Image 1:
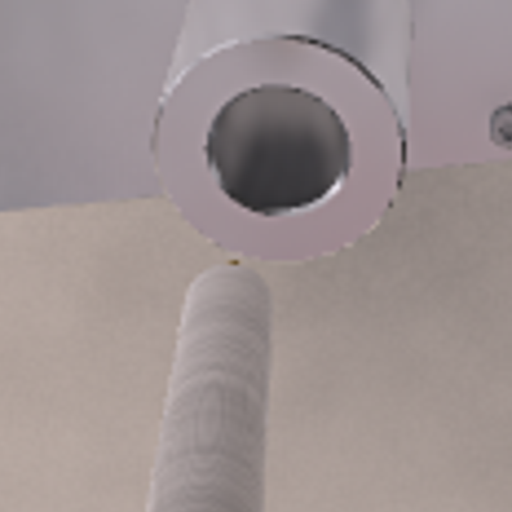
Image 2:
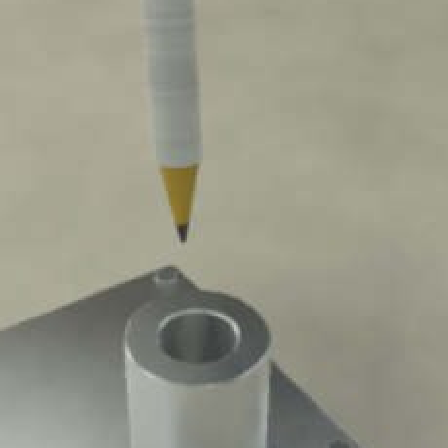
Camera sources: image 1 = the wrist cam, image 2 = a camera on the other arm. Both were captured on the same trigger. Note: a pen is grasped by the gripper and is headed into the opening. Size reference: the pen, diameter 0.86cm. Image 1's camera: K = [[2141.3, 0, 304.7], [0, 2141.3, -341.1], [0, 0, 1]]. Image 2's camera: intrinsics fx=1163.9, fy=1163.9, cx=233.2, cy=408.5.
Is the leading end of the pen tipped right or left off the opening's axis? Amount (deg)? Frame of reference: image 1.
1 degree left
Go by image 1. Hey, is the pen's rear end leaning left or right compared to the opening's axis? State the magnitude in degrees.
1 degree right
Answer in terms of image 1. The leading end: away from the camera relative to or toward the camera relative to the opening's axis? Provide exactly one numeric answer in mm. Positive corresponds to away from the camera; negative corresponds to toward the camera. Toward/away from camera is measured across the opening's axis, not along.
+1
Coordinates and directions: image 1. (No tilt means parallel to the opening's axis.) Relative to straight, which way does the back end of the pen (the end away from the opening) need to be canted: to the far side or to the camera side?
Far side
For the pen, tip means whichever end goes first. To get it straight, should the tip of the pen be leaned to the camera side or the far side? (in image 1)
Lean it 16° to the camera side.
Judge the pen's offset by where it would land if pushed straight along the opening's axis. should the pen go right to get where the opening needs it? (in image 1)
yes
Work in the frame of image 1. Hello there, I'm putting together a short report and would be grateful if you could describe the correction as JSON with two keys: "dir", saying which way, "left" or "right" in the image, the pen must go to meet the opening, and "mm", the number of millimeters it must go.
{"dir": "right", "mm": 3}
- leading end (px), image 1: (234, 263)
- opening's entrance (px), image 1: (278, 151)
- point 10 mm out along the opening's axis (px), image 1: (271, 196)
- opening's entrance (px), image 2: (197, 335)
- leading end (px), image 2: (183, 242)
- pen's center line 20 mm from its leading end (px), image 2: (176, 132)
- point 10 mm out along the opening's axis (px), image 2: (197, 295)
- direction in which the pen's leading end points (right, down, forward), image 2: [0.04, 0.87, 0.48]
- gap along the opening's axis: 23 mm
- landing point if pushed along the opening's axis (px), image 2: (185, 339)
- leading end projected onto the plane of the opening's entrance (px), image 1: (255, 152)
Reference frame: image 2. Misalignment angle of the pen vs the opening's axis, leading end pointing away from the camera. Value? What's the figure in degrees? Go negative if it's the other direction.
-16
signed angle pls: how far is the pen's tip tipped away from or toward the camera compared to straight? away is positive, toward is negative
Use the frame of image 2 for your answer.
-16°
